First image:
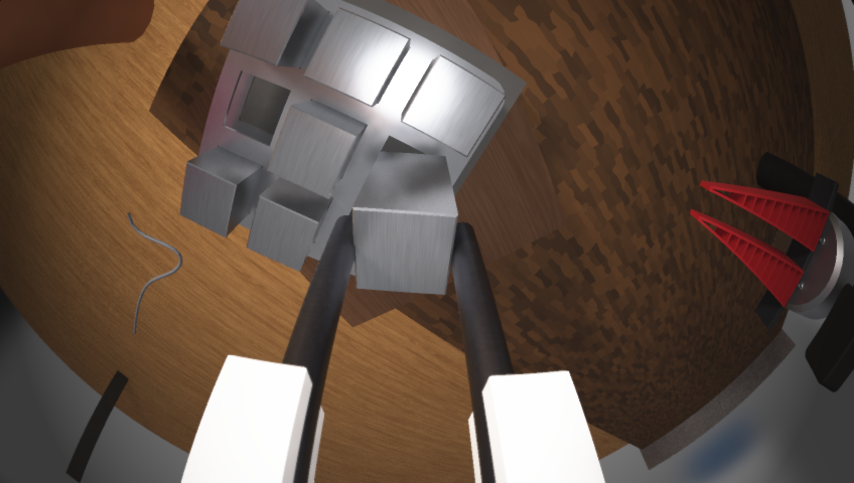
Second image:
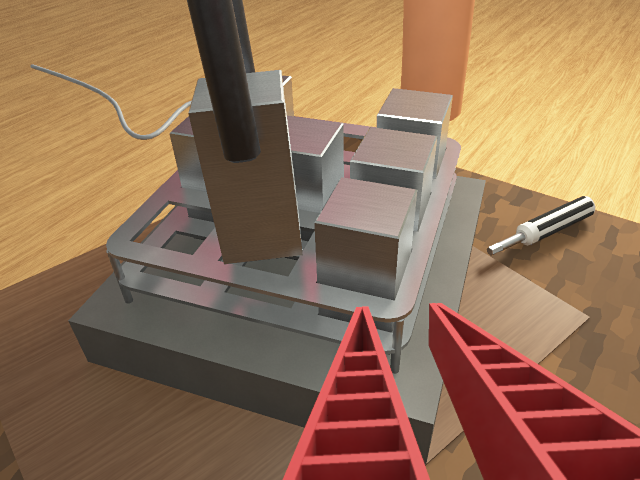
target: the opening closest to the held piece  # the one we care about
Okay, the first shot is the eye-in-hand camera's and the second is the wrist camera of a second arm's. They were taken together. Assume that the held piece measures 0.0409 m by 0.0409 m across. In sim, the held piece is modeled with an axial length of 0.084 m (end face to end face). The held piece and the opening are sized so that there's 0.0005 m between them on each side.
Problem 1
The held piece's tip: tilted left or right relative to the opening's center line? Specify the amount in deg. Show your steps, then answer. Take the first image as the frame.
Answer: Tip at (410, 182)
50 mm back along its center line: (406, 217)
If it were straight, that would be at (412, 214)
The difference has a component of 6.3 px left
At about 1.97 px/mm, that's 6.3 / 1.97 = 3.2 mm
Its rear end leans asin(3.2 / 50) = 4° that way, so its tip points right
=> right, 4 degrees
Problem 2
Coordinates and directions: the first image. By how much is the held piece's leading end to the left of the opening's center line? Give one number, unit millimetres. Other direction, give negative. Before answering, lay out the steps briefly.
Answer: Tip at (410, 182), opening at (402, 175)
Gap along the axis ≈ 9.8 mm
Pushed straight in, it lands at (410, 178)
Its miss has a component of 8.2 px right
Scale that way ≈ 1.47 px/mm
Offset = 8.2 / 1.47 = 5.6 mm
=> -5.6
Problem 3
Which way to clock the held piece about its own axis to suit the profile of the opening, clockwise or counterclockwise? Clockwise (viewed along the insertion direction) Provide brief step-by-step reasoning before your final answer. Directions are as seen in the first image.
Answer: Across its tip, its midline runs from (381, 181) to (440, 185)
Matched to the opening, that would run from (384, 169) to (436, 196)
So it's rolled about 25° counterclockwise
=> clockwise
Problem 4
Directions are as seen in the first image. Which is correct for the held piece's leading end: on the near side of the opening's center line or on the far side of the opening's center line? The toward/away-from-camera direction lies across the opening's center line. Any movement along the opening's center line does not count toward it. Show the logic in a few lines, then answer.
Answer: The first image: tip at (410, 182), opening at (402, 175)
The second image: tip at (263, 237), opening at (267, 244)
Let g be the gap along the axis, d the offset away from the first image's camera, and s the offset to the right in the first image
s ≈ 5.6 mm
In the first image it looks 4.6 mm out along the axis: 0.3 g + 0.95 d - 0.04 s = 4.6
In the second image it looks 3.9 mm out along the axis: 0.77 g - 0.01 d - 0.64 s = 3.9
Solving: g = 9.7 mm, d = 2.0 mm
=> far side
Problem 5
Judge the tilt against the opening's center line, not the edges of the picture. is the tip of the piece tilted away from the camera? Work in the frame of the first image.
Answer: no
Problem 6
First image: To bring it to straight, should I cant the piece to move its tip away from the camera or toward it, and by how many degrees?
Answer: Tip away from the camera, 2°
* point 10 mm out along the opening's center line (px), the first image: (402, 180)
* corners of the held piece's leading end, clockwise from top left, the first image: (382, 152), (444, 156), (437, 211), (380, 207)
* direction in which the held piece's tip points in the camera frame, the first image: [0.00, -0.54, 0.84]
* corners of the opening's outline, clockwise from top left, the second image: (250, 216), (315, 229), (288, 276), (217, 260)
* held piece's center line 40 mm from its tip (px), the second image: (252, 173)
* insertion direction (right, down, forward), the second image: [0.03, 0.77, 0.64]
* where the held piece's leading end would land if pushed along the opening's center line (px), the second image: (265, 251)
